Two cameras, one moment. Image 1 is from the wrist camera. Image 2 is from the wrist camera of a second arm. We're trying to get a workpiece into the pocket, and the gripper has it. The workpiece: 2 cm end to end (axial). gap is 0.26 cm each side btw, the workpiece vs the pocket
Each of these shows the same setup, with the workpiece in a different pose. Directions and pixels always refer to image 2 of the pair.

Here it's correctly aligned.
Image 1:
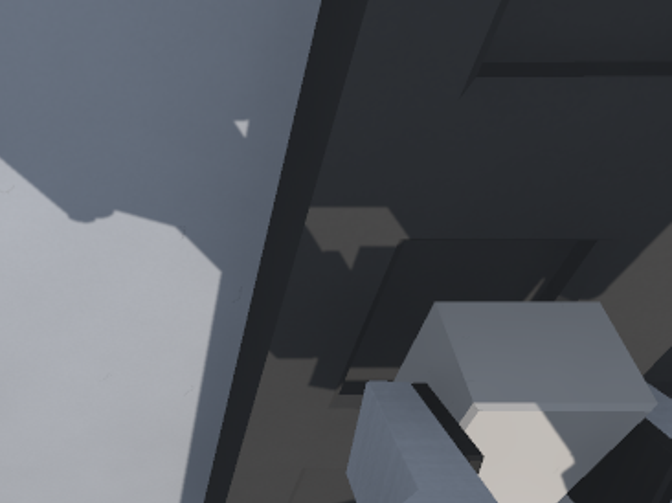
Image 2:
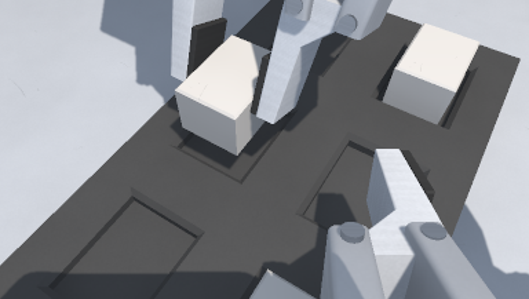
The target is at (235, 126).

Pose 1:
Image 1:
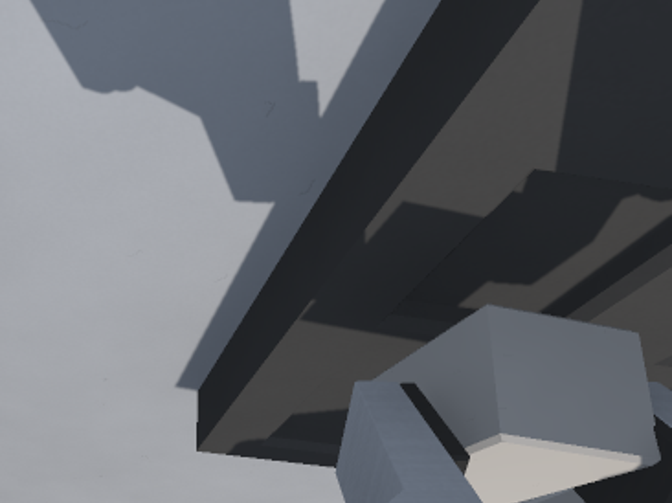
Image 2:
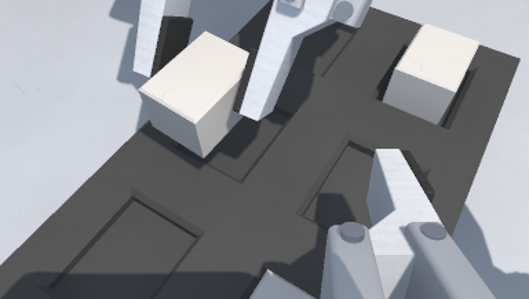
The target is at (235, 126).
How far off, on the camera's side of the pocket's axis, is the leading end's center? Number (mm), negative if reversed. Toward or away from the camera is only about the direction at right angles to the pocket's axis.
2.3

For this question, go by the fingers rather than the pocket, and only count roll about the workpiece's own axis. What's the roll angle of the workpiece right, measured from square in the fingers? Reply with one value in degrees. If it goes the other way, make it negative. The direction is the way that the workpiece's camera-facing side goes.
-11

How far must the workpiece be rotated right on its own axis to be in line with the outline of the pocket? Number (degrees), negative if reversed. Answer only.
4

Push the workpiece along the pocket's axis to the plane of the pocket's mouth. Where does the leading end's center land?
(211, 133)

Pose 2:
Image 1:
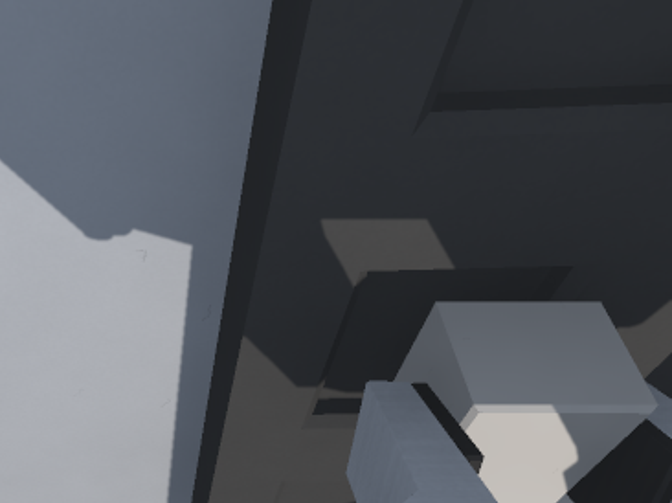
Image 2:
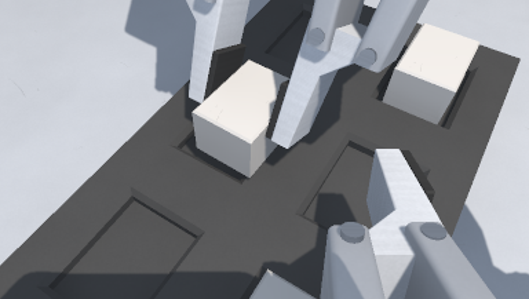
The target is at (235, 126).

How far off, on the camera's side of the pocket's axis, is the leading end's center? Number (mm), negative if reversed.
5.5

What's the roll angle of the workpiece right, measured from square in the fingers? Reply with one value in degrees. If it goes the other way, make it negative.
0

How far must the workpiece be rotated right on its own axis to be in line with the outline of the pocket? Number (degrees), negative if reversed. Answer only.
2

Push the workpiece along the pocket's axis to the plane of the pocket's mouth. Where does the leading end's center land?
(248, 136)

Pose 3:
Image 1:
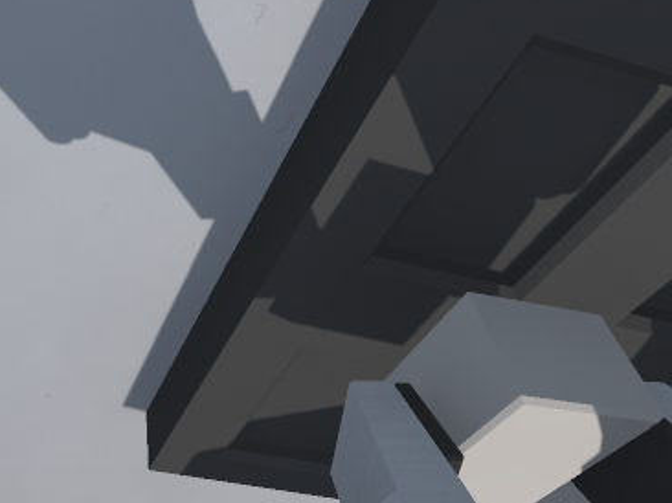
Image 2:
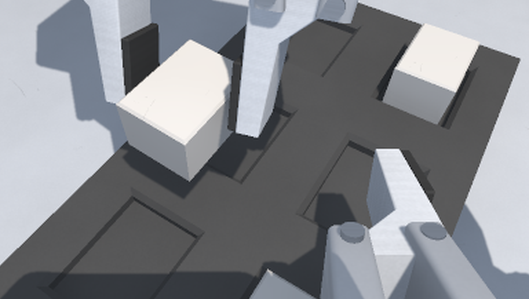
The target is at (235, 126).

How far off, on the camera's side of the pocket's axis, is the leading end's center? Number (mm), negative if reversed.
15.5

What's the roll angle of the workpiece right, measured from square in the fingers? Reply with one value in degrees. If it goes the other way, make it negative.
-16

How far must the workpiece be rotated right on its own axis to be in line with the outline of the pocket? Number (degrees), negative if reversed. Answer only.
0

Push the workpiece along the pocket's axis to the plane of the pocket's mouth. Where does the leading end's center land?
(198, 162)
